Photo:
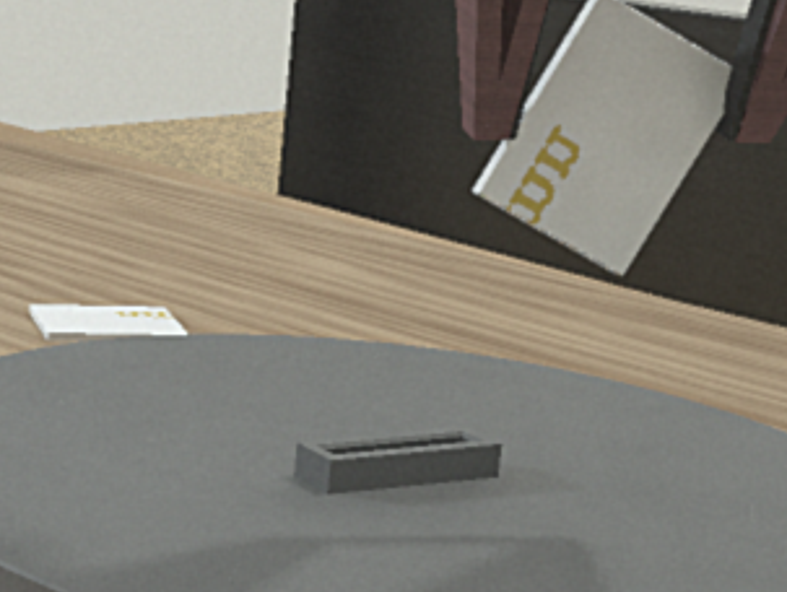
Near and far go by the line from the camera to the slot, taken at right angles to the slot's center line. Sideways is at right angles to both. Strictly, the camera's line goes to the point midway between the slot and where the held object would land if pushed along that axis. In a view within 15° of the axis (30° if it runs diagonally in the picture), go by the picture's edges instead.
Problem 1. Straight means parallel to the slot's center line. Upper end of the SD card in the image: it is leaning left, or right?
right

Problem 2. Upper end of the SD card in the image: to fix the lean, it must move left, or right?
left

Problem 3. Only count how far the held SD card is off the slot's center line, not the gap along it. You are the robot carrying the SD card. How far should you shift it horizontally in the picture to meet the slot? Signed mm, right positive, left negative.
-17 mm

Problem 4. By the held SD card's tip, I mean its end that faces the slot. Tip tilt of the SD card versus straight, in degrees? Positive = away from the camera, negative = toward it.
-18°

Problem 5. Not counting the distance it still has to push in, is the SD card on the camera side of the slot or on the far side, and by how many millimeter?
On the camera side, 15 mm.

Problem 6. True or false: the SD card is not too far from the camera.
True
